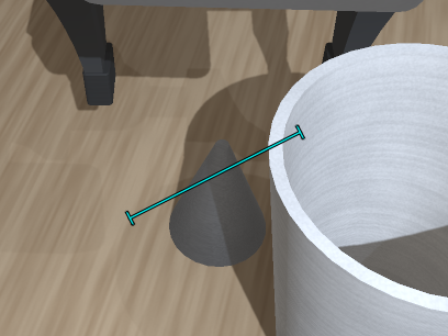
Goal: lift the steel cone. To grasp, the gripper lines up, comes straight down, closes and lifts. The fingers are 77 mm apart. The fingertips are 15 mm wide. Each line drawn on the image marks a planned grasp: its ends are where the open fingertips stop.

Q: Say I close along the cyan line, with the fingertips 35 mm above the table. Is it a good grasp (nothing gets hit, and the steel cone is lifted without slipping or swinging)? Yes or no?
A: Yes
